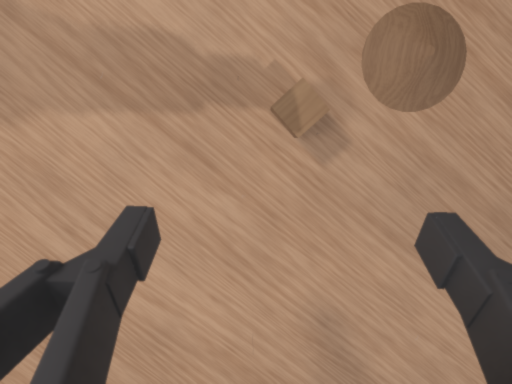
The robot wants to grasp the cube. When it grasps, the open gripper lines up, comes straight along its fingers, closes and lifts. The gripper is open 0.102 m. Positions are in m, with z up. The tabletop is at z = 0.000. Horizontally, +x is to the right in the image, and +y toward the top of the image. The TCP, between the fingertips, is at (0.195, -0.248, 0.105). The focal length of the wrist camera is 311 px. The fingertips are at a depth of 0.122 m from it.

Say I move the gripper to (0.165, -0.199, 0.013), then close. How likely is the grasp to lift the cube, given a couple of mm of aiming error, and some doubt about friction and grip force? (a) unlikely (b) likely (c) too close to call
a

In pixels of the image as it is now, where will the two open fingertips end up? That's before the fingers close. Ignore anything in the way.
(156, 112) and (311, 114)
